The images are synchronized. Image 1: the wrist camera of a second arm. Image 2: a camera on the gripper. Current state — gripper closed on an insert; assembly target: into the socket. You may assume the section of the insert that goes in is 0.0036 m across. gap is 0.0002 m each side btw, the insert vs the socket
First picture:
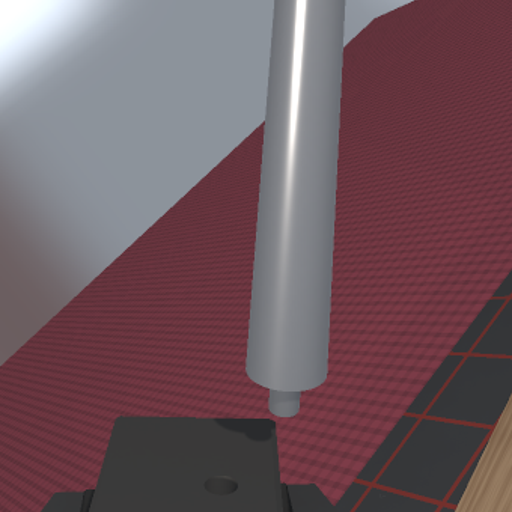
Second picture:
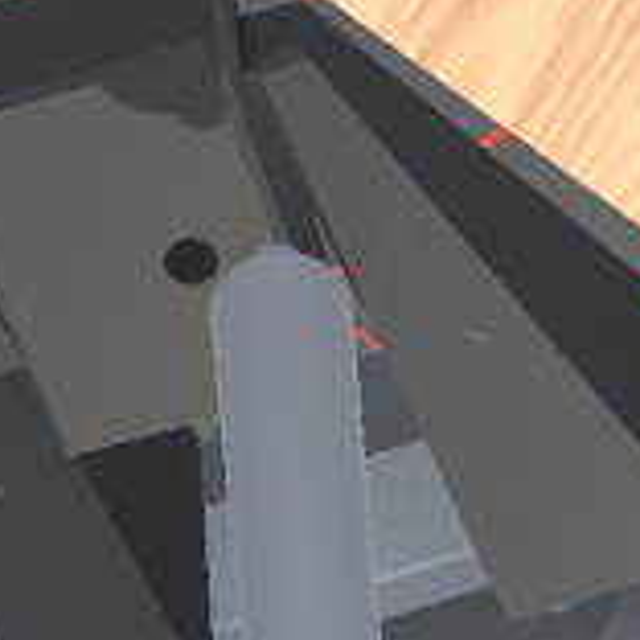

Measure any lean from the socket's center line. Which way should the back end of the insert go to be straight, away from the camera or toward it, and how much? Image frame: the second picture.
Toward the camera, 3 degrees.

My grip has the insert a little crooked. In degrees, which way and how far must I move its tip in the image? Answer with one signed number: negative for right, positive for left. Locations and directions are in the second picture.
-2°

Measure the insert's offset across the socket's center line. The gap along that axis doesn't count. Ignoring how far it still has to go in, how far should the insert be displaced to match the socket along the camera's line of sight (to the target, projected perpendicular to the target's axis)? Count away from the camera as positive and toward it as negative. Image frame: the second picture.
+5.3 mm

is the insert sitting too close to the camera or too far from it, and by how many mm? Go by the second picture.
too close to the camera, 5.3 mm

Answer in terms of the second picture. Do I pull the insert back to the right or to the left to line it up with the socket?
left

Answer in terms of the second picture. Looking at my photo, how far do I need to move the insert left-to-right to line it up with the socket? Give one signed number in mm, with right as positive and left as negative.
-5.9 mm

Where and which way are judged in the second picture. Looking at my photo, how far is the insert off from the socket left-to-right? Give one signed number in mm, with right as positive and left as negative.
+5.9 mm
